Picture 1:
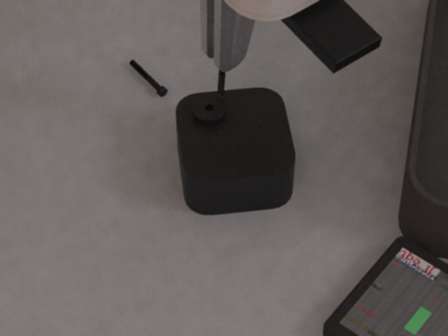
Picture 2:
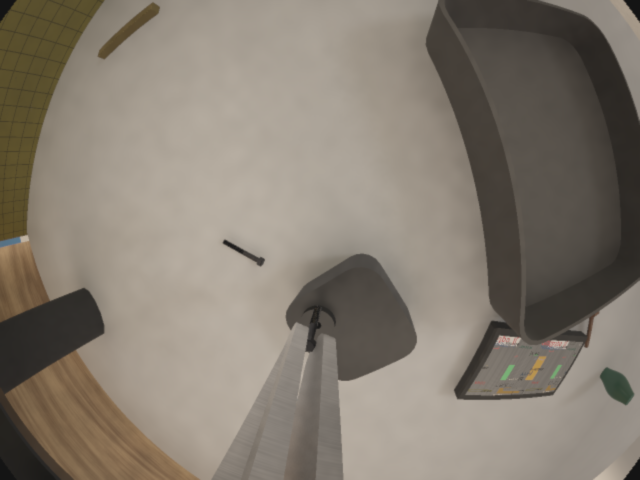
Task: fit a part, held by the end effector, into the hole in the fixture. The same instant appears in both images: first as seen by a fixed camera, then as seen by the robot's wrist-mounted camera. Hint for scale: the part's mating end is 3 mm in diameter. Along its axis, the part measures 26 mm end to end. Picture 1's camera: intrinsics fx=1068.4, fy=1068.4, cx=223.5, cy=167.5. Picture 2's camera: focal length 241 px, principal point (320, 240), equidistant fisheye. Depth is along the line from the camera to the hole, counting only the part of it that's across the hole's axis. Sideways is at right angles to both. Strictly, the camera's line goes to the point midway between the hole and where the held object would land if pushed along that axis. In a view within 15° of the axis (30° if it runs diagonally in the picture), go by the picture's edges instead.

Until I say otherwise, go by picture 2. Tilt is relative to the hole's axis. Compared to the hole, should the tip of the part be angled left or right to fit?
Right.

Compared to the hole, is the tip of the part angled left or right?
Left.

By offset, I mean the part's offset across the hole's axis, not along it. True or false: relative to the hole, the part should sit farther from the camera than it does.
True
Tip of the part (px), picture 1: (220, 93)
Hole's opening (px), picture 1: (209, 107)
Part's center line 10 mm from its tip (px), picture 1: (221, 78)
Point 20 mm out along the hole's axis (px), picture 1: (209, 75)
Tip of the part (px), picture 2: (318, 308)
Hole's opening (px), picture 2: (316, 325)
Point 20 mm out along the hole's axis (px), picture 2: (305, 352)
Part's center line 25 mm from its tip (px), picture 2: (307, 344)
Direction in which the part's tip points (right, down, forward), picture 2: [0.13, -0.20, 0.97]
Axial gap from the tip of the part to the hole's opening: 1.1 mm
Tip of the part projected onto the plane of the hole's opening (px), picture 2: (318, 307)
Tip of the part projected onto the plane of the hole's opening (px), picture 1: (220, 95)
